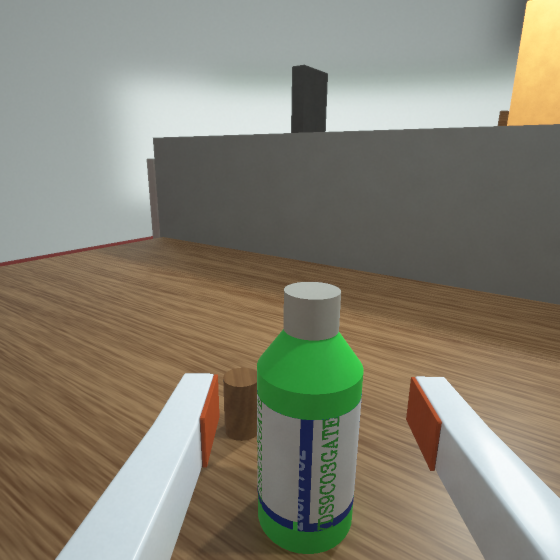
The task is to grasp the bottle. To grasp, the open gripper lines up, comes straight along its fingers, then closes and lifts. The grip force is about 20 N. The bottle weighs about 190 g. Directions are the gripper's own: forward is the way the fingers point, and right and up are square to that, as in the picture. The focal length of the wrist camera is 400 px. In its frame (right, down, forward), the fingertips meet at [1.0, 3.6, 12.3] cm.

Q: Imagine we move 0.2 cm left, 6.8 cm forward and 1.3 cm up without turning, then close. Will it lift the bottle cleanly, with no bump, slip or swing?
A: No

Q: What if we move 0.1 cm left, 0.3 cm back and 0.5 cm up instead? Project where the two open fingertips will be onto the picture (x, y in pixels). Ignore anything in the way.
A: [213, 386] and [410, 389]

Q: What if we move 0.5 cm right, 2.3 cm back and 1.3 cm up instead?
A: [220, 402] and [461, 406]

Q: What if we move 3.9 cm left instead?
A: [92, 393] and [281, 396]

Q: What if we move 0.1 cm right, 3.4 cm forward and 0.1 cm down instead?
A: [235, 347] and [384, 349]

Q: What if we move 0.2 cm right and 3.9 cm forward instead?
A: [238, 341] and [384, 343]

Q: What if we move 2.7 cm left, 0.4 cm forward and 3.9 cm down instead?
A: [145, 487] and [314, 490]

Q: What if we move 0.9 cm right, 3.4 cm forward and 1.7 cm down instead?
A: [257, 383] and [401, 385]
